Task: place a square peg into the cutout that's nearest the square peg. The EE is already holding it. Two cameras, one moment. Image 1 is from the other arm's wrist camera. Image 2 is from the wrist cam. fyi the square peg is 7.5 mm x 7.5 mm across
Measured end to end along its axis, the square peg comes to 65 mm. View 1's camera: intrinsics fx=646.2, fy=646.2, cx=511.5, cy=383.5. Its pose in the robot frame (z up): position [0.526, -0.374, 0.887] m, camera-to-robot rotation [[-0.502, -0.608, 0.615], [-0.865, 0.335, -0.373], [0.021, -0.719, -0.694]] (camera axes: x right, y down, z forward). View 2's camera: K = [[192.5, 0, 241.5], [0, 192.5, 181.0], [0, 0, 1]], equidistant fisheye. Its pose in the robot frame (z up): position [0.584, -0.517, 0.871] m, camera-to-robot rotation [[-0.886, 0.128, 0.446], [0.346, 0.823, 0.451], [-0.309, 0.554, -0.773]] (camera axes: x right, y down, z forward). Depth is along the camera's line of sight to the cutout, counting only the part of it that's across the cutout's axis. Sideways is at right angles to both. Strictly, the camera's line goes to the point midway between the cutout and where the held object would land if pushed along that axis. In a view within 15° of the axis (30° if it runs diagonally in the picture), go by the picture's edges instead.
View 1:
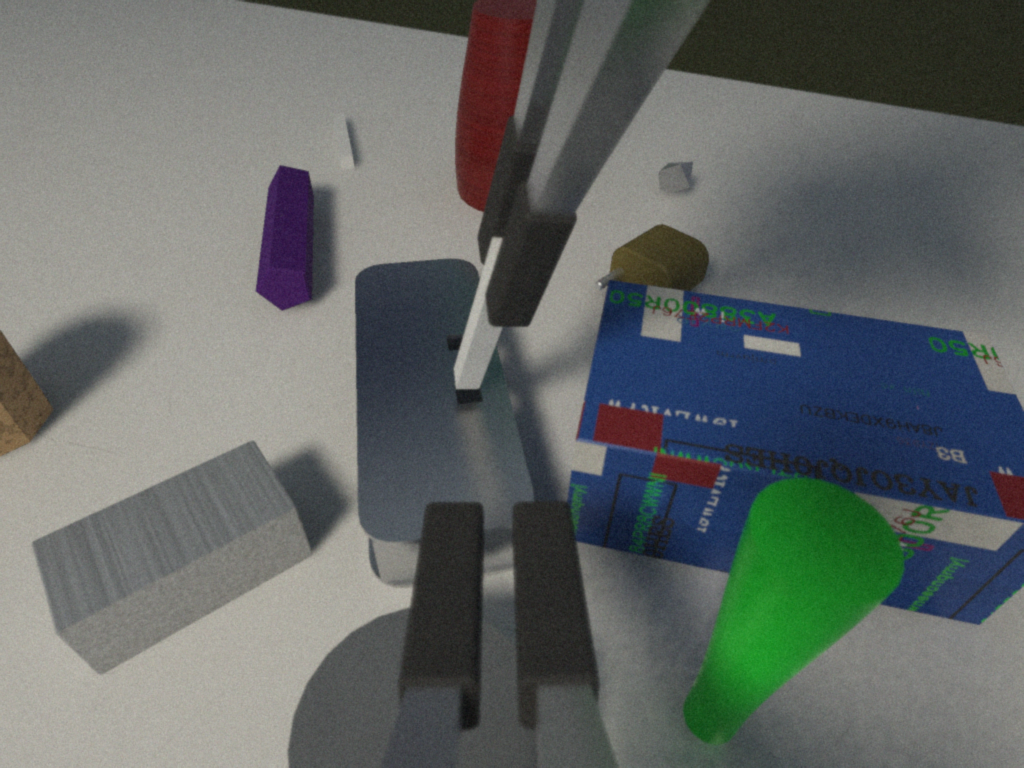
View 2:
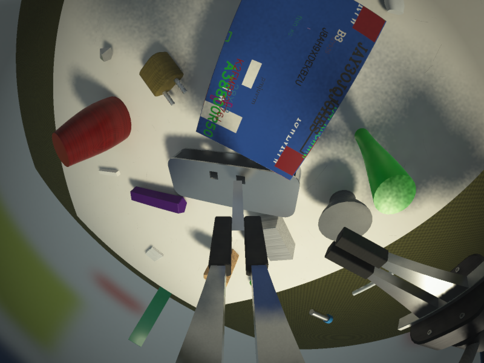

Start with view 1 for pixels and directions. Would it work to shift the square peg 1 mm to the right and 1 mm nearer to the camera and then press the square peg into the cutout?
No. Tilt the square peg's rear end 10 degrees to the left and 19 degrees further from the camera, pivoting on its tip. Then make that move, and guide it straight in.
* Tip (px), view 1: [466, 378]
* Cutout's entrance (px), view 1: [468, 393]
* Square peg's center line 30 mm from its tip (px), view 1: [483, 329]
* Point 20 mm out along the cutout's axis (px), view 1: [467, 348]
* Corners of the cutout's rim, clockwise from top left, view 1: [454, 386], [479, 383], [483, 401], [457, 404]
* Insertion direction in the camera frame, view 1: [-0.02, 0.72, 0.69]
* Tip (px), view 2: [237, 184]
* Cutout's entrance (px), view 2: [240, 179]
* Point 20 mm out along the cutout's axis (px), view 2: [233, 193]
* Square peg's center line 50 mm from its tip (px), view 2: [237, 219]
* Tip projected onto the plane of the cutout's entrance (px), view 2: [240, 180]
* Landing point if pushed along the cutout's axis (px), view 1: [467, 392]
